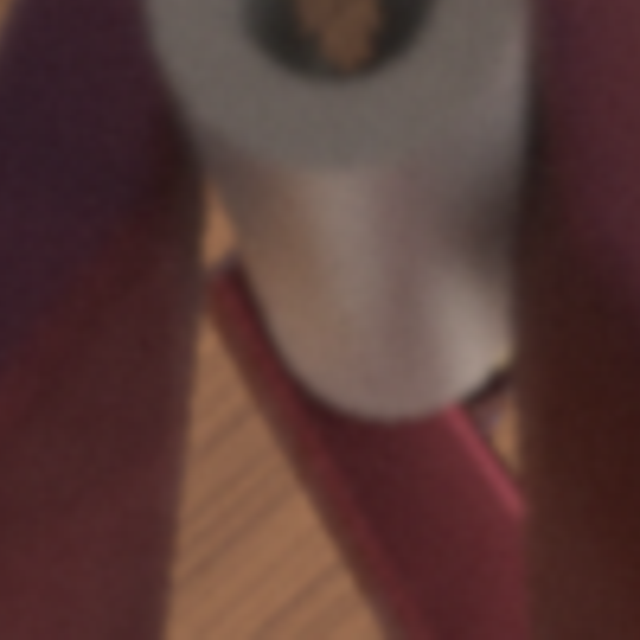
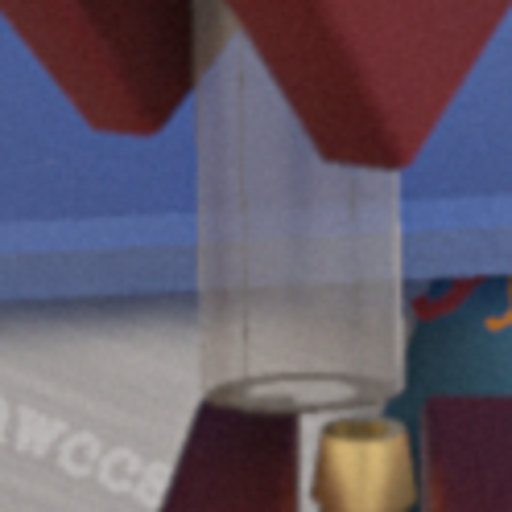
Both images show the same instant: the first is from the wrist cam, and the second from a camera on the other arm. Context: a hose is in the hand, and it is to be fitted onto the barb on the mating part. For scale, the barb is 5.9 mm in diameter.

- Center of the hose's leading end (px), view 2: (301, 391)
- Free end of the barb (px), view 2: (362, 429)
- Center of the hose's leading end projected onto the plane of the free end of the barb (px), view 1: (392, 283)
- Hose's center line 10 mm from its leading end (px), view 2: (298, 211)
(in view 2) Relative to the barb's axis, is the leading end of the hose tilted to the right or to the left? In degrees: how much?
1 deg right
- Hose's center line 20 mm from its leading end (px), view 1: (373, 175)
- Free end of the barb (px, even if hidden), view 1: (478, 270)
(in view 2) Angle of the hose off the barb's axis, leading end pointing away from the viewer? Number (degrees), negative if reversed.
-4
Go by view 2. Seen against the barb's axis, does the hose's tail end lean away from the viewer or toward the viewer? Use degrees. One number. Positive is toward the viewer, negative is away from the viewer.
-4
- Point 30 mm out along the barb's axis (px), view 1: (522, 144)
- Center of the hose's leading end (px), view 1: (393, 278)
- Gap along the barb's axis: 1 mm
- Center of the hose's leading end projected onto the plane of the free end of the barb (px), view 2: (301, 418)
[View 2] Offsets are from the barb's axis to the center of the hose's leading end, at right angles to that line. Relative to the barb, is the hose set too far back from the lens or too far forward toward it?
Too far back from the lens, 2 mm.
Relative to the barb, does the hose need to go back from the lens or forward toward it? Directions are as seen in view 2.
Forward toward the lens, 2 mm.
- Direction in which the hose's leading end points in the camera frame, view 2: [0.02, 1.00, -0.07]
